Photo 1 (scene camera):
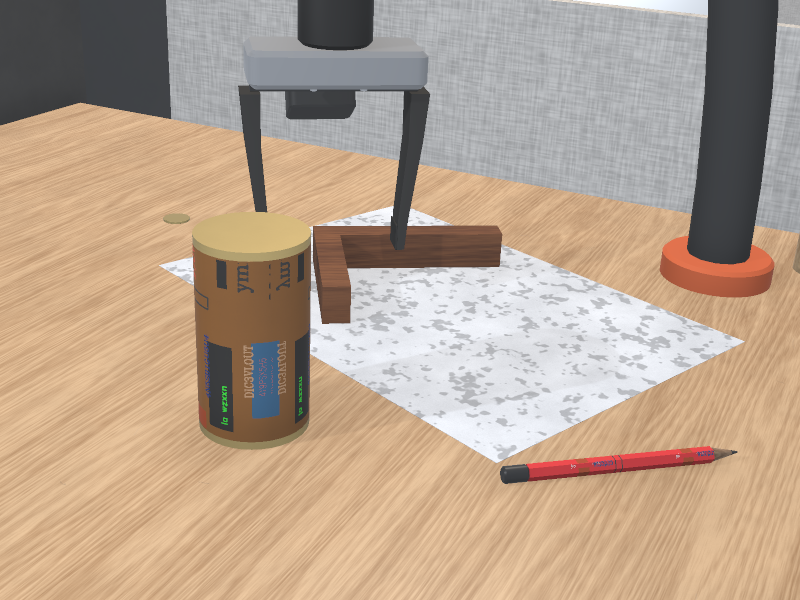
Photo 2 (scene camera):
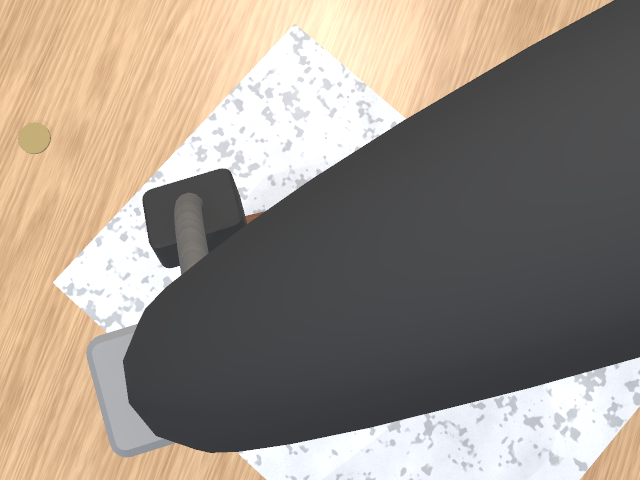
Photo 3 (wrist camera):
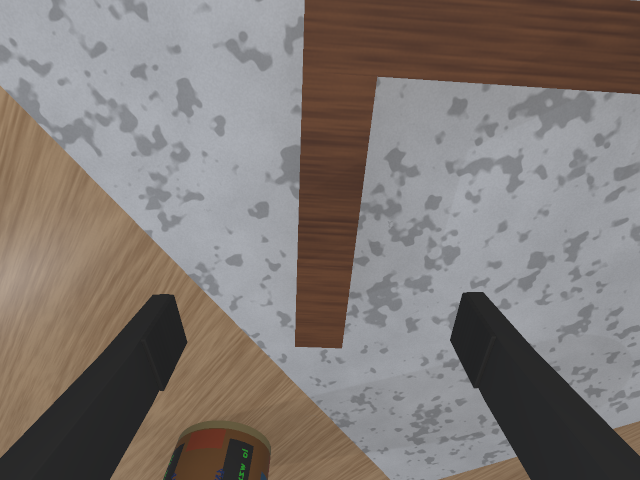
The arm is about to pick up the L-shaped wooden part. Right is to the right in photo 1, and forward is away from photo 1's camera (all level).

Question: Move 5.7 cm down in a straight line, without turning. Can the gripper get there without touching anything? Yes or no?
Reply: No
